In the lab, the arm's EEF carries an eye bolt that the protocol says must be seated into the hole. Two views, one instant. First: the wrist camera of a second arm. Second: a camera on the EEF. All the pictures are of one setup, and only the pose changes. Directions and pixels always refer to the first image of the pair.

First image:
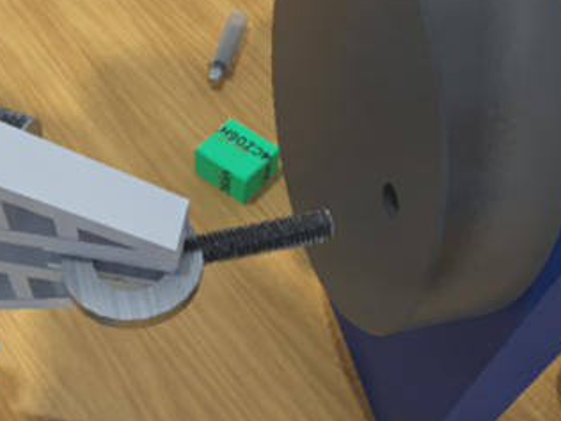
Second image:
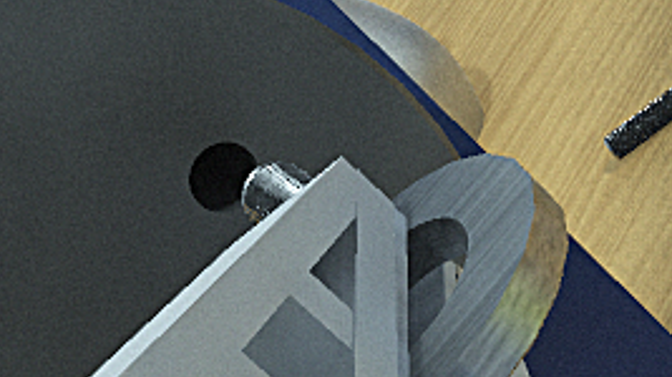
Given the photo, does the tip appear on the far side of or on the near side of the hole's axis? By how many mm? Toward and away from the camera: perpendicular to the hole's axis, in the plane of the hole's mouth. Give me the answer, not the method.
Near side, 0.5 mm

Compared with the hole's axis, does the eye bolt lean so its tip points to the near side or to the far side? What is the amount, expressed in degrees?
Near side, 1°

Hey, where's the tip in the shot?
(328, 224)

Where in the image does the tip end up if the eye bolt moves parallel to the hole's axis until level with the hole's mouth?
(393, 212)

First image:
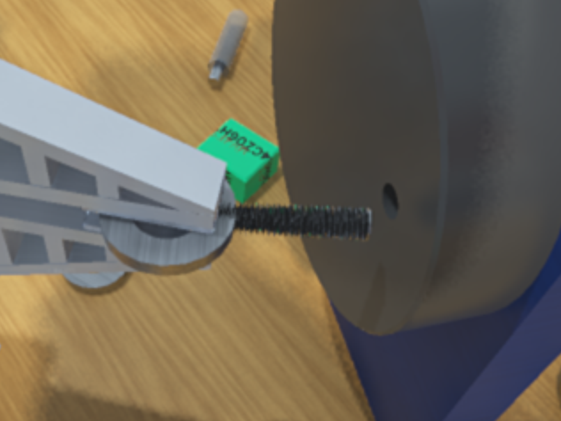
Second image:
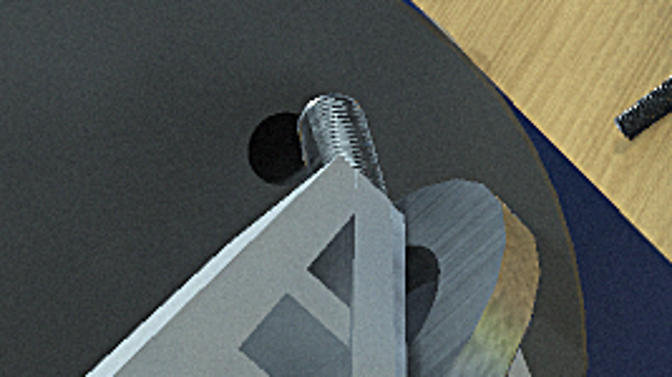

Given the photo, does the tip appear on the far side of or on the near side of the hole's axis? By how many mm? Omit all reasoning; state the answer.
Near side, 2.1 mm

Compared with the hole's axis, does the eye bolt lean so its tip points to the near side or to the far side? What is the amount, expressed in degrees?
Near side, 11°

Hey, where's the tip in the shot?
(368, 224)

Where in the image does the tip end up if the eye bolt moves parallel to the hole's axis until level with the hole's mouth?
(398, 218)

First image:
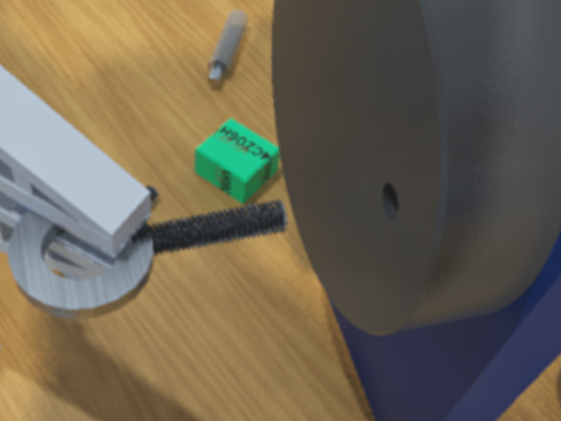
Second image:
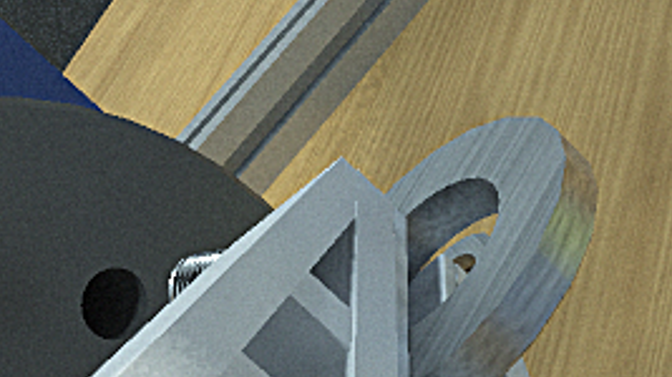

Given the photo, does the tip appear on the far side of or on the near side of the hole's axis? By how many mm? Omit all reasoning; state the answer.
Near side, 0.9 mm

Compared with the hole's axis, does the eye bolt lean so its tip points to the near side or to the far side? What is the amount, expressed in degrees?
0°

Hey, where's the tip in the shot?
(282, 215)

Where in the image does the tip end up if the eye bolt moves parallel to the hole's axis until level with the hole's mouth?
(391, 195)

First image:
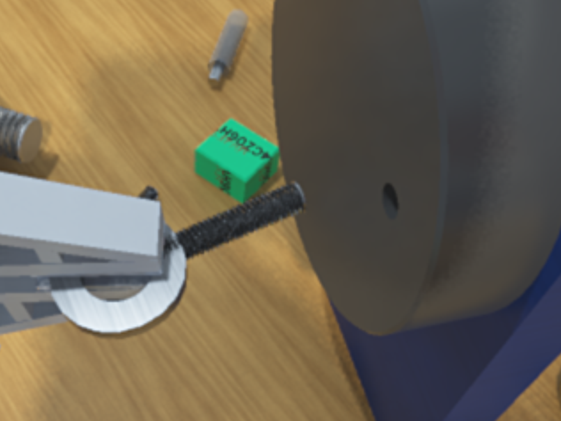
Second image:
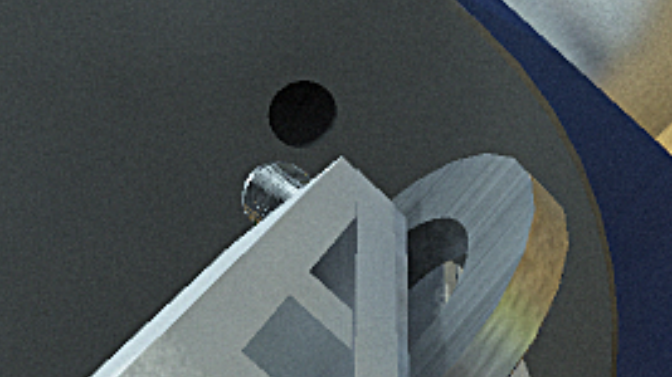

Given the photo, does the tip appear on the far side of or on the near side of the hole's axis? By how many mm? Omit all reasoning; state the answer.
Far side, 2.3 mm

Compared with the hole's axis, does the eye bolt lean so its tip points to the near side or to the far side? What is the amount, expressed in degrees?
Near side, 1°

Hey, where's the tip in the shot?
(299, 196)

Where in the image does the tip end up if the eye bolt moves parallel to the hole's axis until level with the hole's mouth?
(380, 181)

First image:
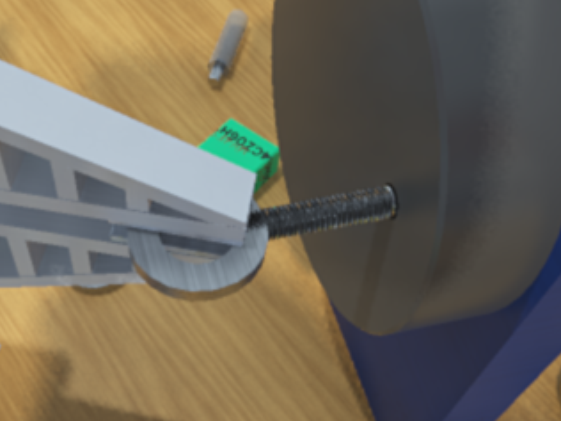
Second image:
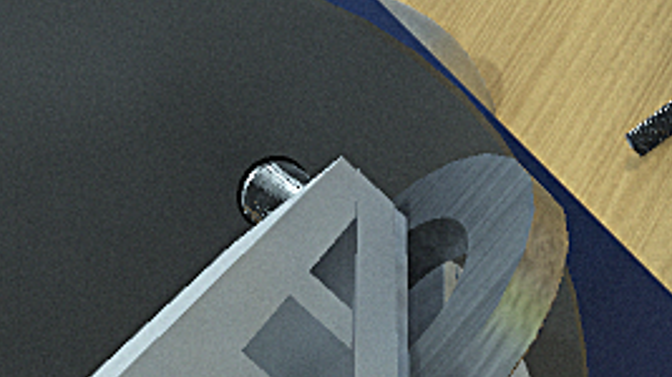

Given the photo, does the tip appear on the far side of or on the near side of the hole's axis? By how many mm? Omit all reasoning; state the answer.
0.0 mm

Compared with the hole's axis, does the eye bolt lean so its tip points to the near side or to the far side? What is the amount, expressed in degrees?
0°

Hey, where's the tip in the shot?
(389, 201)

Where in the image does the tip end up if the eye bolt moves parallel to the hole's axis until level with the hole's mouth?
(390, 201)

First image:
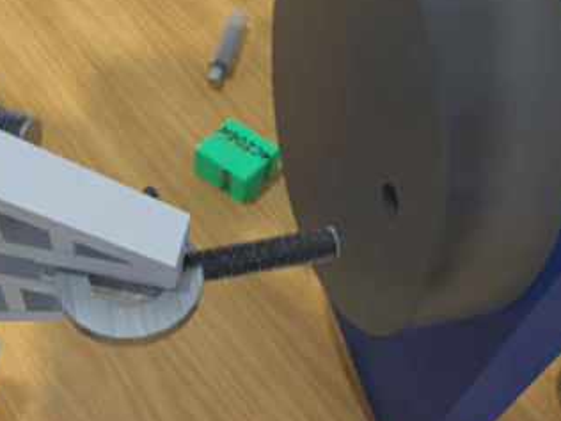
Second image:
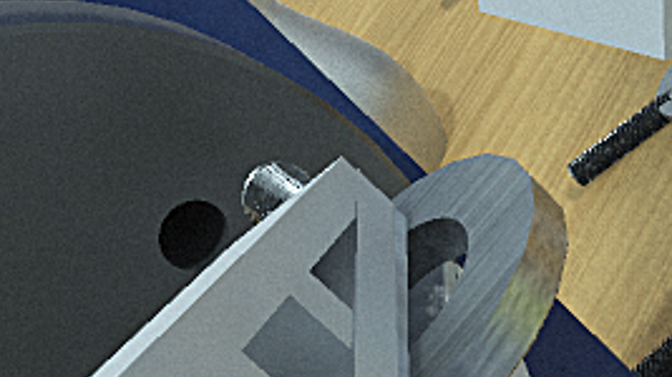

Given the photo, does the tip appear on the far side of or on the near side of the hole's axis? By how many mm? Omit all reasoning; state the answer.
Near side, 4.5 mm

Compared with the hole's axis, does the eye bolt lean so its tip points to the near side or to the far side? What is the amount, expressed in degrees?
Near side, 1°

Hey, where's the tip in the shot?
(333, 243)

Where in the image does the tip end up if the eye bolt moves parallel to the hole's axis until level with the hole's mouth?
(407, 228)
